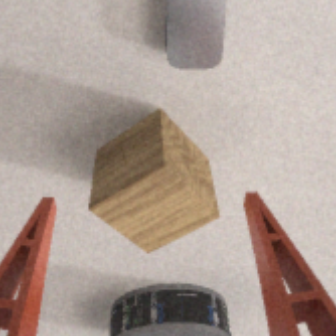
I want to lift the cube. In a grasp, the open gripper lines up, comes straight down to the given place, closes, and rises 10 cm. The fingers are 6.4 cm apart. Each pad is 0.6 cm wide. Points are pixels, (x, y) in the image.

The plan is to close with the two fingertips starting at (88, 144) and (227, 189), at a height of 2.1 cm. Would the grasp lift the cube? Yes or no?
Yes
